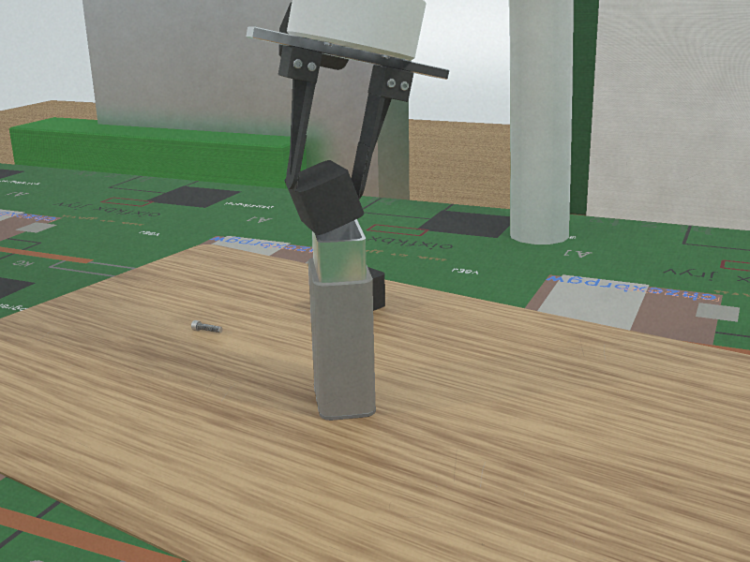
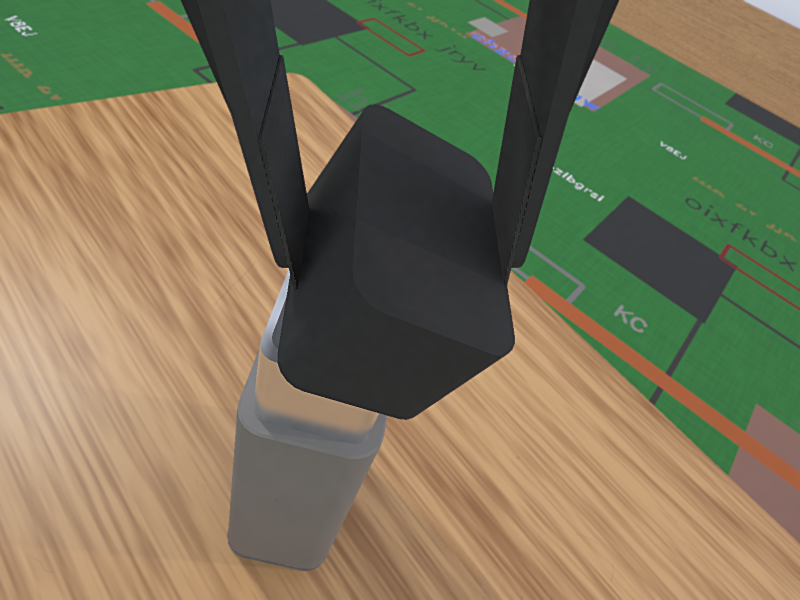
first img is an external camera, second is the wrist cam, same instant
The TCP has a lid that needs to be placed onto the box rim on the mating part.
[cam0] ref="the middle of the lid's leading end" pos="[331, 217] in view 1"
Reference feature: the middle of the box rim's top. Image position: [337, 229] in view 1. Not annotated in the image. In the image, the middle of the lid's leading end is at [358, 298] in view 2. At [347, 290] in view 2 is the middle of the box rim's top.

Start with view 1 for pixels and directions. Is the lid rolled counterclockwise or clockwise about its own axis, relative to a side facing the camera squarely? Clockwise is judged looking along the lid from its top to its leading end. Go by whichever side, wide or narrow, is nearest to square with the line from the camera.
counterclockwise
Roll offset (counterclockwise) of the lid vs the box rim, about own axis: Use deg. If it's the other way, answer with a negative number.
9
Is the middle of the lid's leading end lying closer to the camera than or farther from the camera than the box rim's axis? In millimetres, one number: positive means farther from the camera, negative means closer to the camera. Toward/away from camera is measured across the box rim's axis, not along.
6.7
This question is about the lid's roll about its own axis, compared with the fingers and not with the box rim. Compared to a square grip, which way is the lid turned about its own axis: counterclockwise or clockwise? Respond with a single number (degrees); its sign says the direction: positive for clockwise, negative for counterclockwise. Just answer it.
0
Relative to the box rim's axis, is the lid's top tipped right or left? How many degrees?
19° left
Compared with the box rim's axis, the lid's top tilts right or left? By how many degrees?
19° left
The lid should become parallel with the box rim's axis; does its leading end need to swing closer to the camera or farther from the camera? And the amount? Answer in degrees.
1° closer
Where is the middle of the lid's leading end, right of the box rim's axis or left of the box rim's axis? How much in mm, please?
3.2 mm left
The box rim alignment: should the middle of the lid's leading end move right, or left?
right
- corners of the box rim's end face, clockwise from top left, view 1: [311, 220], [356, 217], [366, 240], [317, 243]
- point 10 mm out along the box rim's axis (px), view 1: [337, 213]
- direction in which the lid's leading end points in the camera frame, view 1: [0.34, 0.87, 0.35]
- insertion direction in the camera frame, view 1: [0.02, 0.94, 0.34]
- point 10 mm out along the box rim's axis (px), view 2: [356, 259]
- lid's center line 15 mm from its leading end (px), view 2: [397, 257]
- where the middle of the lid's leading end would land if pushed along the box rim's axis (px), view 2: [353, 316]
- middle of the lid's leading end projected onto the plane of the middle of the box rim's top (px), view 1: [332, 226]
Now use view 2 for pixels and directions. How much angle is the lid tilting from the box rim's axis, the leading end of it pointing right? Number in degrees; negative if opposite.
-19
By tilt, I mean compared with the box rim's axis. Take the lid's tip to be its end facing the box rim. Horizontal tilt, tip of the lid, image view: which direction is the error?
Left
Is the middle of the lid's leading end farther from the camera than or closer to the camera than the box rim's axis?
closer
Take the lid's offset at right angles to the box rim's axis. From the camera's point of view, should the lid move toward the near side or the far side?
Toward the far side.
